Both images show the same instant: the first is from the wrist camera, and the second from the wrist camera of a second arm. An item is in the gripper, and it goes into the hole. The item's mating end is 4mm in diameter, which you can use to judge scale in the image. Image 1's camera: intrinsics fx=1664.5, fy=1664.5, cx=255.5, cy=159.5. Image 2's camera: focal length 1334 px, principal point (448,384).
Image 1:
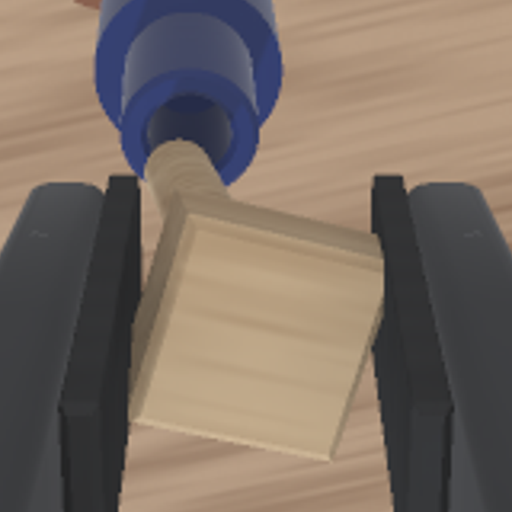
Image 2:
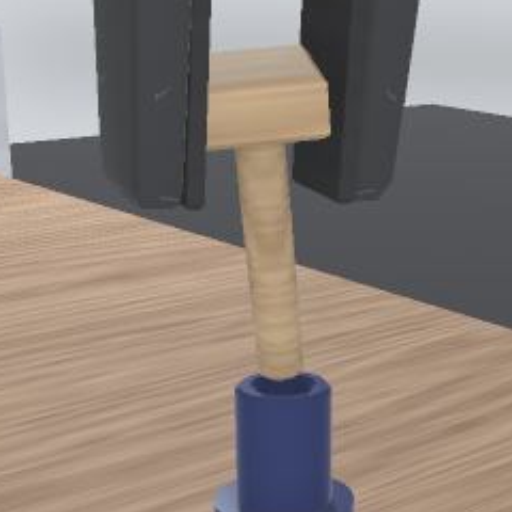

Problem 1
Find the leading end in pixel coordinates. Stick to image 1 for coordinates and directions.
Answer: (176,170)

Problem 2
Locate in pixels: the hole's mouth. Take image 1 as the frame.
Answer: (189,136)

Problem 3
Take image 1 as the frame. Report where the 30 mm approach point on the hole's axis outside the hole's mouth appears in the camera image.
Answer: (195,409)

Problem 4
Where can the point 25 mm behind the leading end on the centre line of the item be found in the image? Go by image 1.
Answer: (255,327)

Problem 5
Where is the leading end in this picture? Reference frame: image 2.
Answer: (281,371)

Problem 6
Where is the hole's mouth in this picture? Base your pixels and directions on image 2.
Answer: (283,384)

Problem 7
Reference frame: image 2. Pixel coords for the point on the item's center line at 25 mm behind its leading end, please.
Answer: (254,91)

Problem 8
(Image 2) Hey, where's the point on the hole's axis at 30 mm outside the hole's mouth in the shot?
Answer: (280,24)

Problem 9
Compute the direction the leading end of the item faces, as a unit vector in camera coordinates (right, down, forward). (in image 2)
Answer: [0.02, 0.87, 0.49]

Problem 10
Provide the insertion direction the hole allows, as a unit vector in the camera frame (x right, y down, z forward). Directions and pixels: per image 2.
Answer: [-0.03, 0.94, 0.33]

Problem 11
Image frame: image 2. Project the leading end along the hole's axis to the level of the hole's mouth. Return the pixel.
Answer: (281,376)

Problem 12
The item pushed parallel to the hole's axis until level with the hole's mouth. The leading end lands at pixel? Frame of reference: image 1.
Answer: (176,167)

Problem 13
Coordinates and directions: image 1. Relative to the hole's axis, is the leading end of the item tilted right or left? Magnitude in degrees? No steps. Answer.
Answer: Left, 8°

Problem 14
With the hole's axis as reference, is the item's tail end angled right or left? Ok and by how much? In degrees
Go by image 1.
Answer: Right, 8°

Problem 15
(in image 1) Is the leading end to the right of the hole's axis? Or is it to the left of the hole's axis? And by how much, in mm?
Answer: Left, 0.8 mm

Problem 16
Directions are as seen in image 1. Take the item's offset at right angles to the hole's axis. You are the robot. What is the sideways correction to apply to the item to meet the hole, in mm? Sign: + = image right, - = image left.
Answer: +0.8 mm

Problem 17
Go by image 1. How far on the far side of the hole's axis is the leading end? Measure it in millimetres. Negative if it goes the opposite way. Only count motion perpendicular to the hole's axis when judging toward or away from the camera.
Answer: 2.0

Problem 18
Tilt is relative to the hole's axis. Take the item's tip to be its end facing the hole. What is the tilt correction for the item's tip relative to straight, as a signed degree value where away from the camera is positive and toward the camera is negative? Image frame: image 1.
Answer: -7°

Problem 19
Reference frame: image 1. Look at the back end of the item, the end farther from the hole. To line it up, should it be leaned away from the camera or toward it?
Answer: Away
